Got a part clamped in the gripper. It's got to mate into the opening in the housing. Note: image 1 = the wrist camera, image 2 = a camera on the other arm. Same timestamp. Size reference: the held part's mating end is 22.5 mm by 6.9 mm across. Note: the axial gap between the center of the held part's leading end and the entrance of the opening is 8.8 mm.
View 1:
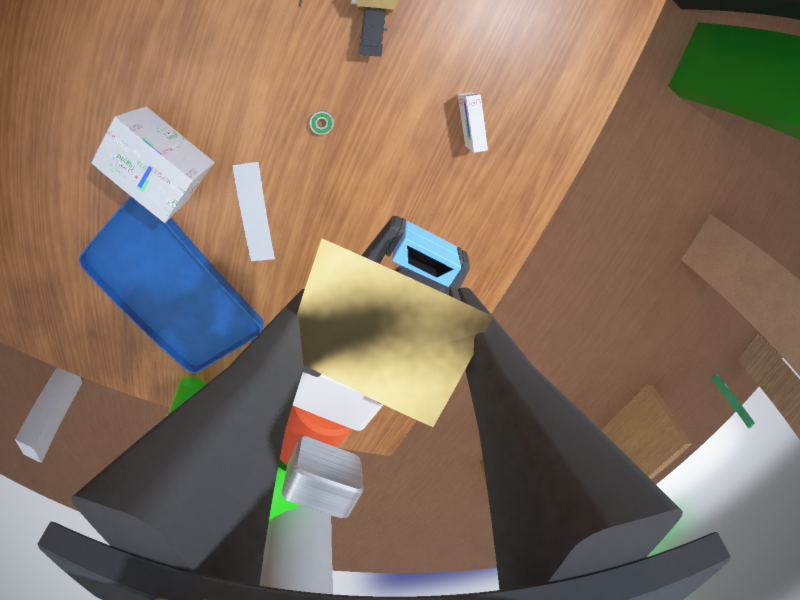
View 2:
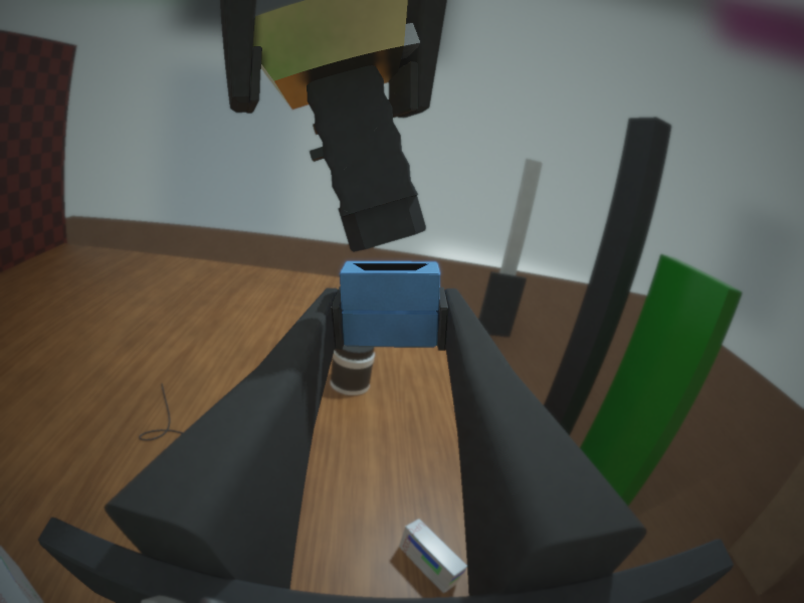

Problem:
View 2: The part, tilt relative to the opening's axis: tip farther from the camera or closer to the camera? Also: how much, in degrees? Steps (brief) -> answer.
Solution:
If it were straight, the part would be seen about 77° from end-on
It's seen about 87° from end-on
Its rear end leans 87 - 77 = 10° farther from the camera, so its tip points closer to the camera
=> Closer, 10°
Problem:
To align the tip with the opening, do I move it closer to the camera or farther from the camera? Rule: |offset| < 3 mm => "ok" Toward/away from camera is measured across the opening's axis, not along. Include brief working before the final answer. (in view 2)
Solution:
View 2: tip at (390, 241), opening at (390, 266)
View 1: tip at (421, 283), opening at (426, 264)
Let g be the gap along the axis, d the offset away from view 2's camera, and s the offset to the right in view 2
s ≈ 0.0 mm
In view 2 it looks 6.9 mm out along the axis: 0.96 g + 0.29 d = 6.9
In view 1 it looks 7.8 mm out along the axis: 0.43 g - 0.78 d + 0.45 s = 7.8
Solving: g = 8.8 mm, d = -5.2 mm
=> Farther
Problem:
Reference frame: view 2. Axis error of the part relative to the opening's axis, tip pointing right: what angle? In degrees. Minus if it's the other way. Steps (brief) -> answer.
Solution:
Tip at (390, 241)
50 mm back along its center line: (340, 75)
If it were straight, that would be at (390, 57)
The difference has a component of 51.5 px left
At about 3.72 px/mm, that's 51.5 / 3.72 = 13.8 mm
Its rear end leans asin(13.8 / 50) = 16° that way, so its tip points right
=> 16
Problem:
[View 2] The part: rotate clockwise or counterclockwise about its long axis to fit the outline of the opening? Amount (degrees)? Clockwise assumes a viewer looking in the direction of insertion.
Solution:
Clockwise, 7°
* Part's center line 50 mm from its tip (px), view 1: (394, 318)
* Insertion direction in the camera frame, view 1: [0.04, -0.52, 0.86]
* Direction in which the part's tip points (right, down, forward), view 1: [0.21, -0.25, 0.94]
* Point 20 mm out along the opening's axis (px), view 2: (390, 198)
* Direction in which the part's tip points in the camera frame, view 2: [0.28, 0.94, 0.21]
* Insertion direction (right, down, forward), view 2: [0.00, 0.93, 0.38]
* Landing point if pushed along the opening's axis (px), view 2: (390, 272)
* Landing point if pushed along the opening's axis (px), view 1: (421, 273)
